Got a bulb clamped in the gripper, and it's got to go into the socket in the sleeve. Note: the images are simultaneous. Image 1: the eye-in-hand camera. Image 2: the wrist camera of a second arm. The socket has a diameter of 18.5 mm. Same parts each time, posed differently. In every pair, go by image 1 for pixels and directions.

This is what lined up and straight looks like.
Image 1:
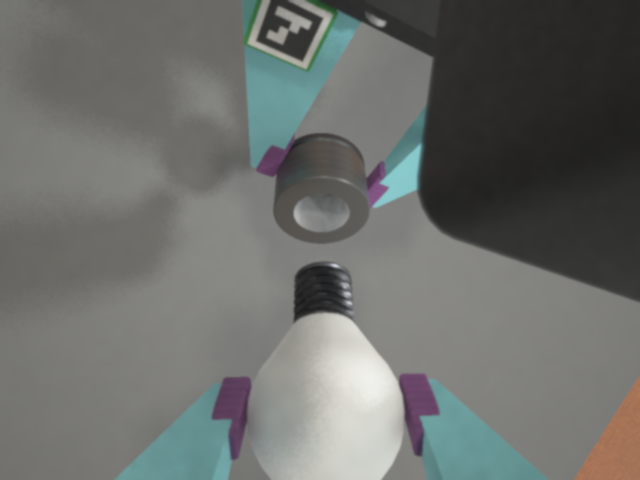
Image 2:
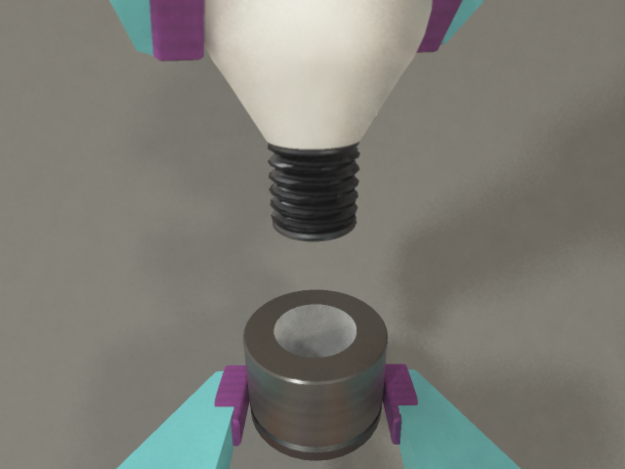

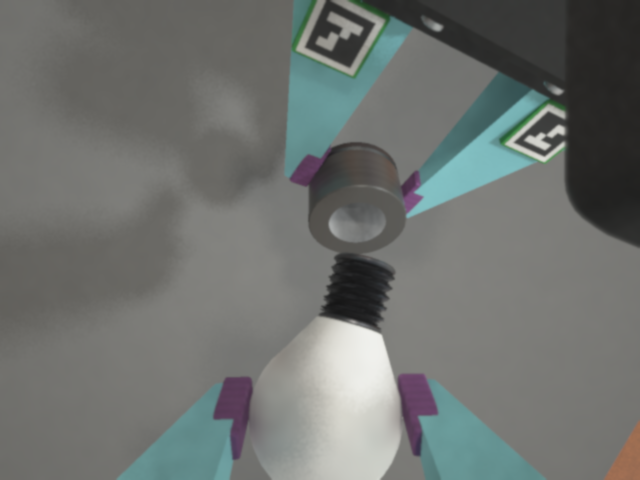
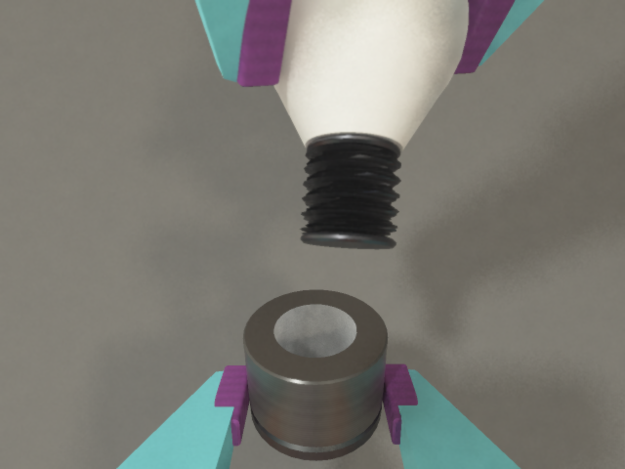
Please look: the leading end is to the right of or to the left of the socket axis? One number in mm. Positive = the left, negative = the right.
-1

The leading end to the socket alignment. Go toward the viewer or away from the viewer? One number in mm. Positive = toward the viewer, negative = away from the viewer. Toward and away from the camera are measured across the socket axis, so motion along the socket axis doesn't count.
-12

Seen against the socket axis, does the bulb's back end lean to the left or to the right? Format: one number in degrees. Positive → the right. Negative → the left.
-20
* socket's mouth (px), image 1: (357, 223)
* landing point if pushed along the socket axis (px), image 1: (358, 195)
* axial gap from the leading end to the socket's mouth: 27 mm

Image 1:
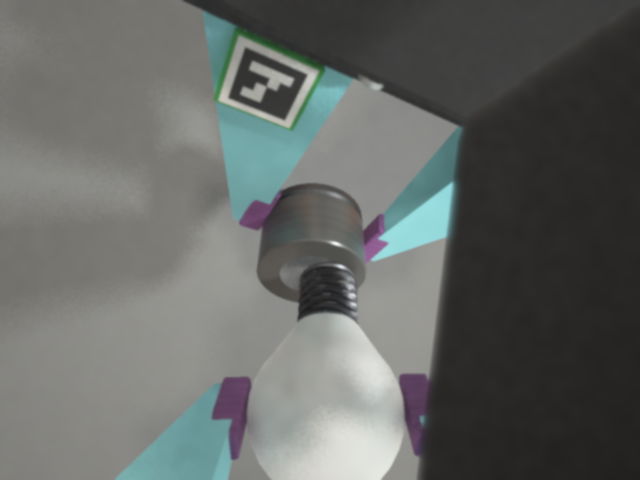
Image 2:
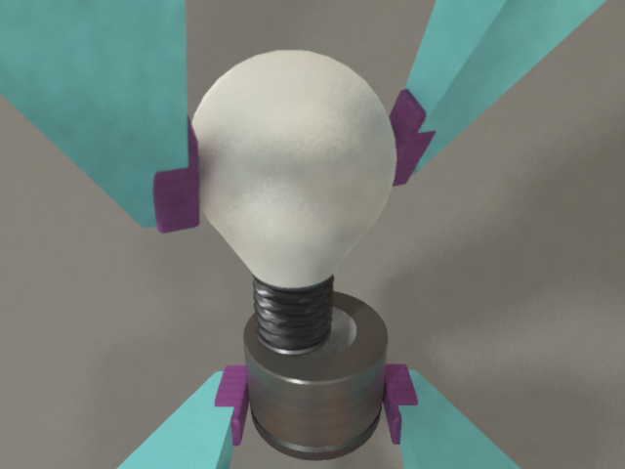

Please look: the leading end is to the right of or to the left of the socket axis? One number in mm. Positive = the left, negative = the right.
-5

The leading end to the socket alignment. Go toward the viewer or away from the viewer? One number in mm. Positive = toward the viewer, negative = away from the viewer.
1

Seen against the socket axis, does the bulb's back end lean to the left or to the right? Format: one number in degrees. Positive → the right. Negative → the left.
-1
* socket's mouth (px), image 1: (311, 275)
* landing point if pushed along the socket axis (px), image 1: (328, 277)
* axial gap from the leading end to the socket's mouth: 0 mm
